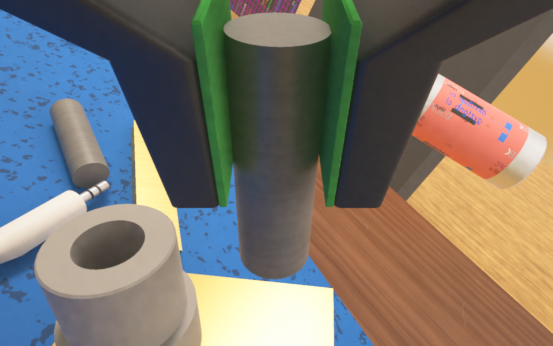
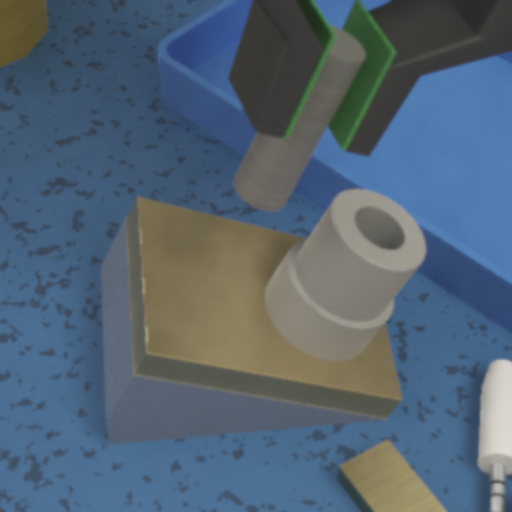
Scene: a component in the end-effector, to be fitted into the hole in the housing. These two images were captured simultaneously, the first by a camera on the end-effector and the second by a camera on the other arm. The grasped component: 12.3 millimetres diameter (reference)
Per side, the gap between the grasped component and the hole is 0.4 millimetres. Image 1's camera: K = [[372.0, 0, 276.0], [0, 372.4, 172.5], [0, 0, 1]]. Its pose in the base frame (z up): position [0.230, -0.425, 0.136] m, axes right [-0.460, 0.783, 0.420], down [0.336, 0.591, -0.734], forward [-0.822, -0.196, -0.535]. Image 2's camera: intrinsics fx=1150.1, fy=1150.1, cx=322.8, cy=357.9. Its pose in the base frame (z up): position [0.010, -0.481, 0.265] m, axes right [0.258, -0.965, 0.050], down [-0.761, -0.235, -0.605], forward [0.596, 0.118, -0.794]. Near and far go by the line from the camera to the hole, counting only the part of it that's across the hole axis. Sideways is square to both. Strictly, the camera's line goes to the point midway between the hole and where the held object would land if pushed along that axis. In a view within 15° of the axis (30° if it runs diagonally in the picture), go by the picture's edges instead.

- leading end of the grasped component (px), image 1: (273,250)
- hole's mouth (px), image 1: (108,243)
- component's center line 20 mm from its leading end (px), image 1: (275,159)
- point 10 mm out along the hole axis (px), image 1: (95,200)
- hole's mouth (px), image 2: (380,228)
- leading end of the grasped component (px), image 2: (259,191)
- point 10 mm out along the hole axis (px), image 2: (401,198)
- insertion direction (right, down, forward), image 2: [-0.45, 0.59, 0.68]
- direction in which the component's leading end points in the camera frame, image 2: [-0.43, 0.66, 0.62]
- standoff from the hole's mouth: 1.8 mm
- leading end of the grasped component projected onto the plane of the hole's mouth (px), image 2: (255,197)
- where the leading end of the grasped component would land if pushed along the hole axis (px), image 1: (273,257)
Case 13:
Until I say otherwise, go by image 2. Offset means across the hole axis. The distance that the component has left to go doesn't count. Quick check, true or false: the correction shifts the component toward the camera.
False
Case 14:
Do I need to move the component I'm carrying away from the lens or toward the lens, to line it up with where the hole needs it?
I need to move it away from the lens.
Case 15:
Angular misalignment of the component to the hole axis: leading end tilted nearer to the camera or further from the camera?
nearer
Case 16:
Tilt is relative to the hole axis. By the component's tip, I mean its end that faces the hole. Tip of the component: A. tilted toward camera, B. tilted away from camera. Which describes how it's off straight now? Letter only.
A
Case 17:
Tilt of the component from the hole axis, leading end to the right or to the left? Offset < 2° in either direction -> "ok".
right
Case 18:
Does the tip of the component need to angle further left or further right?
Further left
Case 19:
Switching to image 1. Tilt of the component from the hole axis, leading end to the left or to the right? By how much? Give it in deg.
right, 2°
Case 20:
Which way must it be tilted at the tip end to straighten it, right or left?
left
